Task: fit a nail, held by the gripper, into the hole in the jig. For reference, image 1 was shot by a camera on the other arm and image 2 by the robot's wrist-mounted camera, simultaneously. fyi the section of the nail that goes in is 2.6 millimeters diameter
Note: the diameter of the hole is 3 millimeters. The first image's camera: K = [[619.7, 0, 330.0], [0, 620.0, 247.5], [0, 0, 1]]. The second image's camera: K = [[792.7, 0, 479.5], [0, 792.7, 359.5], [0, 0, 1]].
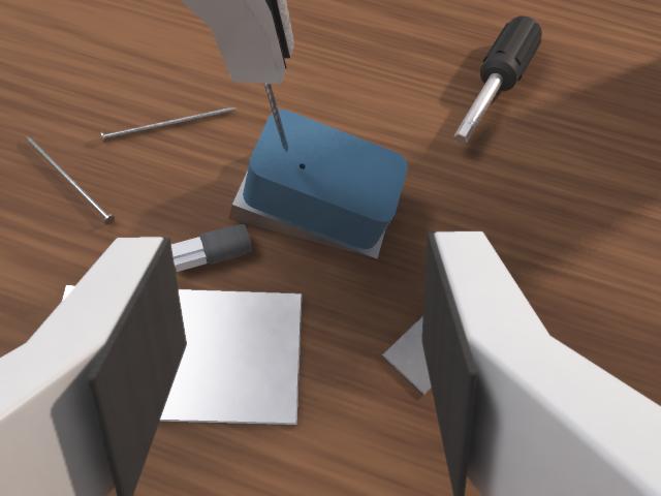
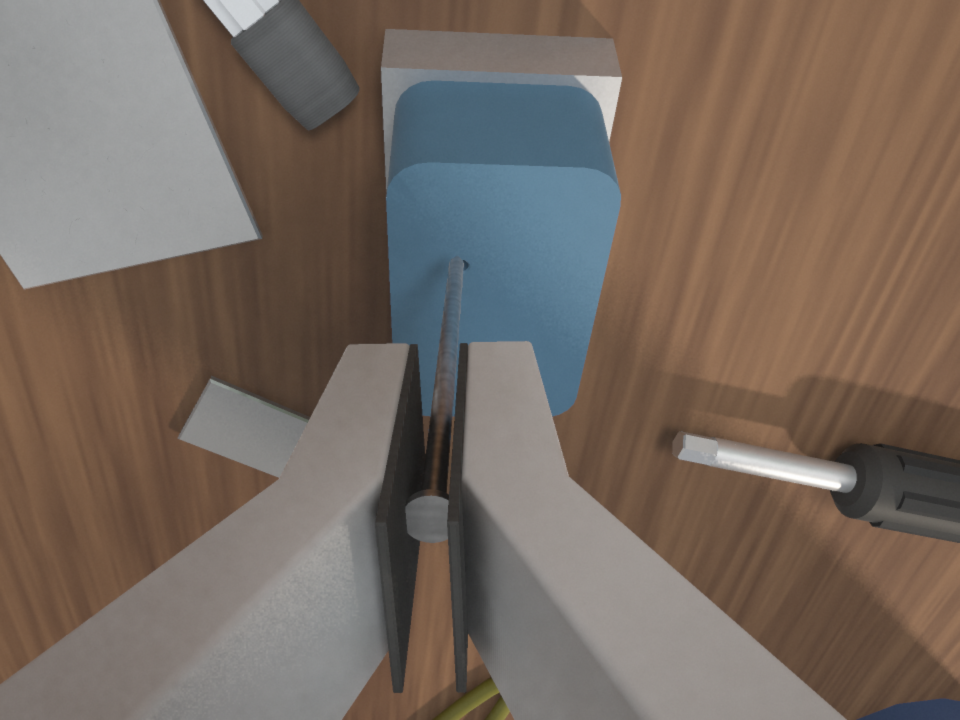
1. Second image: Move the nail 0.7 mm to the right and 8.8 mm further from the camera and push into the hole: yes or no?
No. Tilt the nail's rear end 21° further from the camera, pivoting on its tip. Then make that move, and push it straight in.
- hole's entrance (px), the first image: [302, 166]
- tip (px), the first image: [287, 152]
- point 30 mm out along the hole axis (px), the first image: [316, 126]
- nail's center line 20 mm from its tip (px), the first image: [278, 121]
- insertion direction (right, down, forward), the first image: [-0.23, 0.46, 0.86]
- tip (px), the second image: [457, 256]
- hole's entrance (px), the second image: [460, 266]
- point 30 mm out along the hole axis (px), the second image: [461, 384]
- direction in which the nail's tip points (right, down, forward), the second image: [0.01, -0.46, 0.89]
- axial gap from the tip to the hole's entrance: 7.1 mm
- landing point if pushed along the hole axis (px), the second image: [457, 231]
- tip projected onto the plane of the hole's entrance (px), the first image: [284, 161]

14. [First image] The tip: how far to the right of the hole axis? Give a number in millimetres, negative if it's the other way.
-8.8

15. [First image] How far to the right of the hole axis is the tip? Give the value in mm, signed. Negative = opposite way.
-8.8
